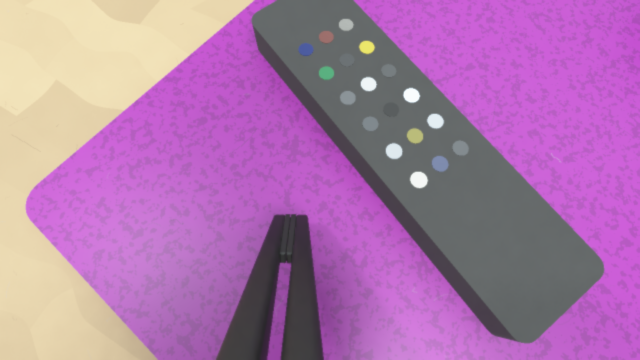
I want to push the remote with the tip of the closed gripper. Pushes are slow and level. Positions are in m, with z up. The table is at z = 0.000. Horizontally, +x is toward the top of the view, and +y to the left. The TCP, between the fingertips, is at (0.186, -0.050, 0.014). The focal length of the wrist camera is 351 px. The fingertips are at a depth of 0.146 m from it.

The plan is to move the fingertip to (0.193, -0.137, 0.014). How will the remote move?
It slides, and turns counterclockwise by about 20° (seen from above).
